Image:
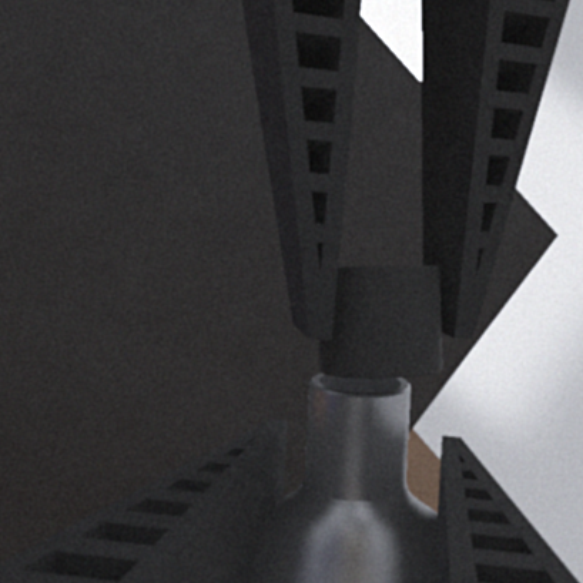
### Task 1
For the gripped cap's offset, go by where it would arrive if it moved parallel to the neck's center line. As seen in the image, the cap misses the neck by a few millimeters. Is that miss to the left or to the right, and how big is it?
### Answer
To the right, 4.0 mm
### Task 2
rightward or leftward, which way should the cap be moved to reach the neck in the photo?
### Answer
leftward
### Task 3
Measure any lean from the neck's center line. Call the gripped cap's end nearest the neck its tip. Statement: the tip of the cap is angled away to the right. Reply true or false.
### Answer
true
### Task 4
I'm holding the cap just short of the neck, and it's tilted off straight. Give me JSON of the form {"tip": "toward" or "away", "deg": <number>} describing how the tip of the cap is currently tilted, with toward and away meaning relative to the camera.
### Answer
{"tip": "toward", "deg": 6}
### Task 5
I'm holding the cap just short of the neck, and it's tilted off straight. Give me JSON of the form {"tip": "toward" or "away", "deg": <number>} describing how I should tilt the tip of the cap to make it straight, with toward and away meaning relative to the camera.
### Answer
{"tip": "away", "deg": 6}
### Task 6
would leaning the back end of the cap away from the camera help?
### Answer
no
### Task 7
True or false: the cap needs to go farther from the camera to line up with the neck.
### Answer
True
